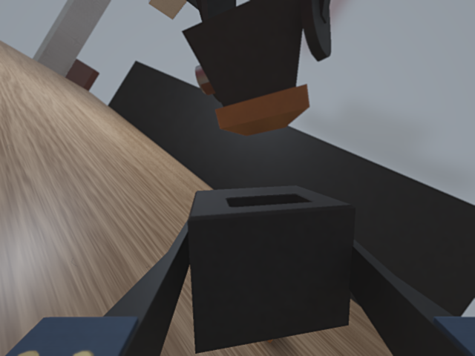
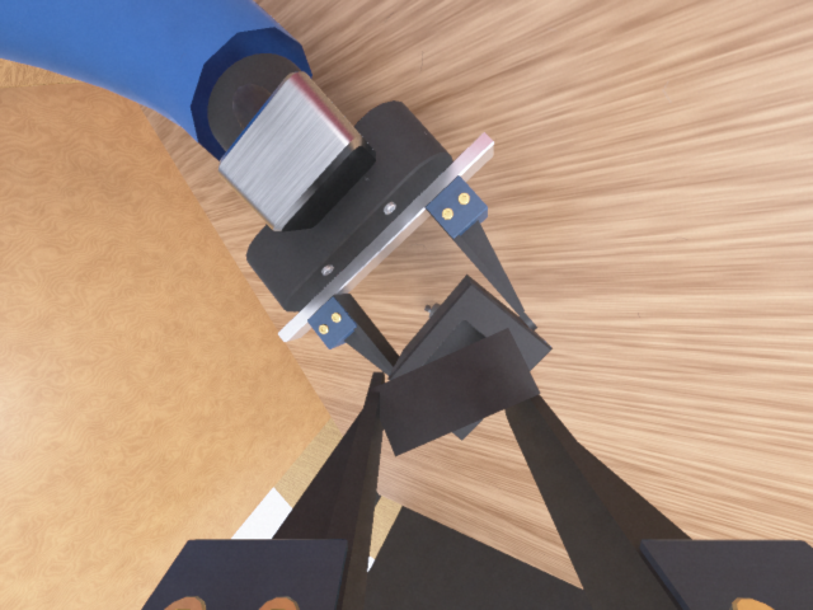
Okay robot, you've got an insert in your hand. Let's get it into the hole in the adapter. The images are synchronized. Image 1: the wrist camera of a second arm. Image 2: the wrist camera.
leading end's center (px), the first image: [266, 130]
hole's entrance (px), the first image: [267, 199]
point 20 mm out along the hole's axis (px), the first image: [267, 140]
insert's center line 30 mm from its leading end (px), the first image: [245, 20]
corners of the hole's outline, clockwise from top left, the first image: [226, 197], [296, 193], [314, 201], [230, 207]
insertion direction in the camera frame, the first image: [0.02, 0.99, 0.13]
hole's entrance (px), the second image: [451, 358]
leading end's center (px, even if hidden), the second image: [447, 375]
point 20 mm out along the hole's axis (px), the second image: [451, 379]
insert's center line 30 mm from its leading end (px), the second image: [452, 391]
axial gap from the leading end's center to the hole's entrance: 22.9 mm
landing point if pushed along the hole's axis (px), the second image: [449, 352]
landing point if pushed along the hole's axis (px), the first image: [266, 201]

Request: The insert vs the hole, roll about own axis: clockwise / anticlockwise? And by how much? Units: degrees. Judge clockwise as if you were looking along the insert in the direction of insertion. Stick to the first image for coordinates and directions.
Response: clockwise, 25°

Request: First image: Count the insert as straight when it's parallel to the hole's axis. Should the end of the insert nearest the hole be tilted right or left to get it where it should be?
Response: left

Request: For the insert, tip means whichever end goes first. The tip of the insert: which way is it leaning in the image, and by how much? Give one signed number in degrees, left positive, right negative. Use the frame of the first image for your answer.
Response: -11°

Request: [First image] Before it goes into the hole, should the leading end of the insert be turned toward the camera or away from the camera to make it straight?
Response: toward

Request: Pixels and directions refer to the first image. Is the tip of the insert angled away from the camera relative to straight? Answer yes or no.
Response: yes

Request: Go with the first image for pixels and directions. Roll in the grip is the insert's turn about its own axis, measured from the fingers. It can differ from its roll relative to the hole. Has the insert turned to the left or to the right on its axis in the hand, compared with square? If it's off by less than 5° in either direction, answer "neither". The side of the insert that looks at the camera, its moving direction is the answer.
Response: right

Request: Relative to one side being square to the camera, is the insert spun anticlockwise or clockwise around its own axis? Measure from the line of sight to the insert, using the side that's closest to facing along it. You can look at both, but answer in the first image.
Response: clockwise

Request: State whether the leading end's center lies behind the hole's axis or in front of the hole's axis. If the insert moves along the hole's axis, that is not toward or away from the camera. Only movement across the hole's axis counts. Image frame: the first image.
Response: in front

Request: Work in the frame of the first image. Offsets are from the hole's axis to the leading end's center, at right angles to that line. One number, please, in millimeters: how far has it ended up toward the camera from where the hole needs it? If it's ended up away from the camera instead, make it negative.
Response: +2.5 mm
